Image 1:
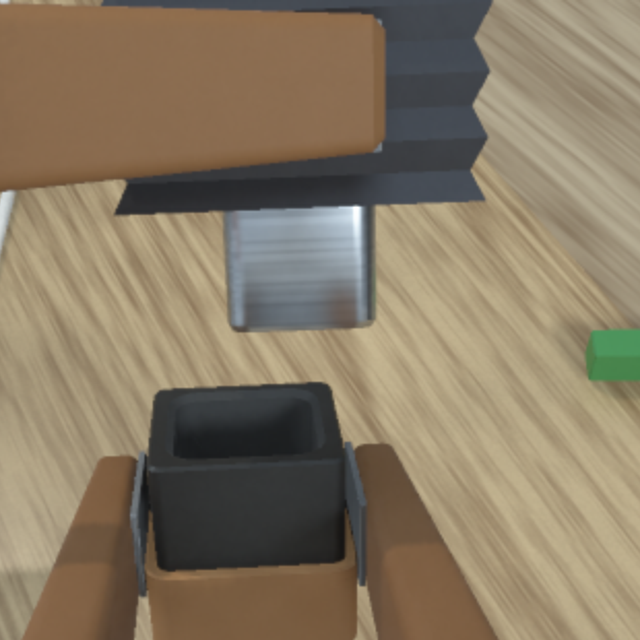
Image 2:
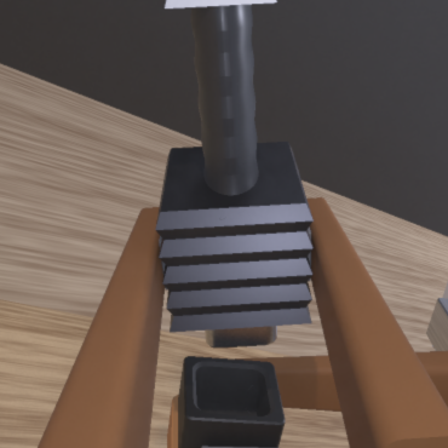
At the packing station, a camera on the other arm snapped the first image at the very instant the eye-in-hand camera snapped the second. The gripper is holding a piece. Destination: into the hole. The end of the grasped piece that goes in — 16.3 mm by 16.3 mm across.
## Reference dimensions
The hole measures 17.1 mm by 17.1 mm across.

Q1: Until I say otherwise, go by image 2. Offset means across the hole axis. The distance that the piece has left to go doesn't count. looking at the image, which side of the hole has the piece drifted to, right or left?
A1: left

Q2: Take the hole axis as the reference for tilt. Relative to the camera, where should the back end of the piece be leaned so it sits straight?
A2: Away from the camera

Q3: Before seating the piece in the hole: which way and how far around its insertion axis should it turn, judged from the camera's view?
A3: counterclockwise 2.9°

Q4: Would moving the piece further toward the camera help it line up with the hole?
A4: Yes

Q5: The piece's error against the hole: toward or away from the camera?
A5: Away

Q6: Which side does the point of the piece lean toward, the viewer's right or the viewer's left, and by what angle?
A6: The viewer's right, 11.9°

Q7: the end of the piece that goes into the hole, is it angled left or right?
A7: right
